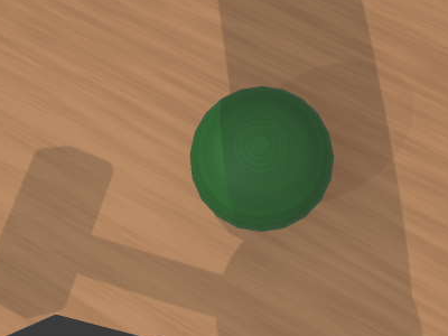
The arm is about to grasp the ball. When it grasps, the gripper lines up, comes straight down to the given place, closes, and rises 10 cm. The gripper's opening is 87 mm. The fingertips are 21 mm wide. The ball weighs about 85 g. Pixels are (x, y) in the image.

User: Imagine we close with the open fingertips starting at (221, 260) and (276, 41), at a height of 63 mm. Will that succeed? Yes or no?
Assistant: No
